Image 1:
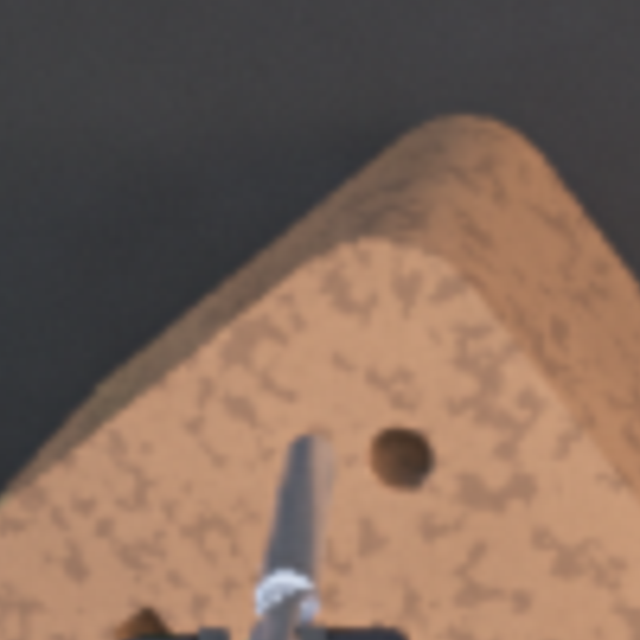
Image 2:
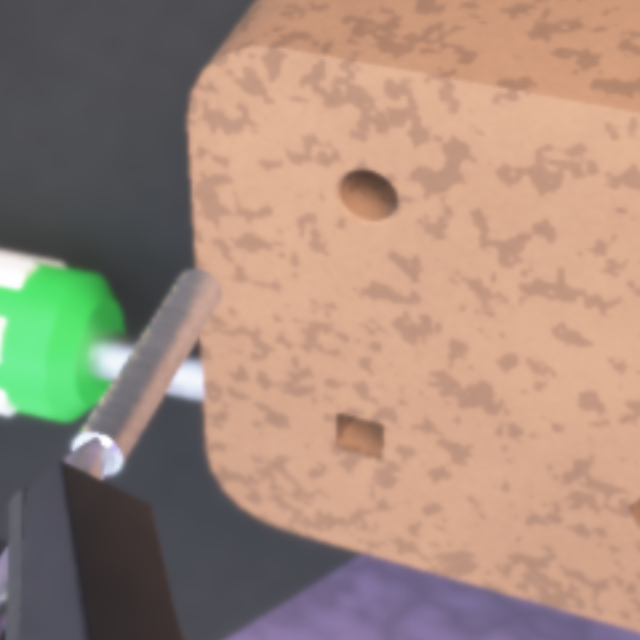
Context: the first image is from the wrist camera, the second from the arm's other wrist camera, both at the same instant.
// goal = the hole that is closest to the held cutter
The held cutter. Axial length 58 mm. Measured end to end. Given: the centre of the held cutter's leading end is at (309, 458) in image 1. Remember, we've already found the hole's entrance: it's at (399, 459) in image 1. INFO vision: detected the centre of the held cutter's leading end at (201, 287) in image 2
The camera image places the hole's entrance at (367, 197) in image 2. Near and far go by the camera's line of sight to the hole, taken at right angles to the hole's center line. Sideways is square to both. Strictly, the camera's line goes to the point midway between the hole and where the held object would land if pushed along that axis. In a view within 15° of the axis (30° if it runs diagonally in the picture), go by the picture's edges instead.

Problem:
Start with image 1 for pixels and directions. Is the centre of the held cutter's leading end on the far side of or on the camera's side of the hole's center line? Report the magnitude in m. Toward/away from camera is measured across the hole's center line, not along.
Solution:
0.0055 m to the camera's side

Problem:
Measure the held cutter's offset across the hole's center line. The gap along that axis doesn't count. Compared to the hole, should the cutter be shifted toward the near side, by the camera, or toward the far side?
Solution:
Toward the far side, 5.5 mm.

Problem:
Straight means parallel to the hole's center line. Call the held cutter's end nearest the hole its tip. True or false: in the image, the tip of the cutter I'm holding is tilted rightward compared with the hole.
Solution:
False

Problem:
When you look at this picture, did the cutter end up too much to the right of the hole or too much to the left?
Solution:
left

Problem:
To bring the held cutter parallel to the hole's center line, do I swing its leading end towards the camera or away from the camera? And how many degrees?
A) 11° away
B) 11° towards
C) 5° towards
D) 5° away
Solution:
C

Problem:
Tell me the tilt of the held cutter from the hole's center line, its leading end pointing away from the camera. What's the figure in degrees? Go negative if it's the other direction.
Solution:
5
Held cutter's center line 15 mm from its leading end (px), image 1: (297, 537)
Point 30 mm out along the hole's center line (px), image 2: (242, 405)
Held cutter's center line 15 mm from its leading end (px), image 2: (143, 380)
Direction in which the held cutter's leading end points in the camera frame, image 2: [0.38, -0.62, 0.69]
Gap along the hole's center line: 0.0197 m
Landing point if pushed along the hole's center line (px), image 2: (285, 159)
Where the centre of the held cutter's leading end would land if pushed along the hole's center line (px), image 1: (362, 370)
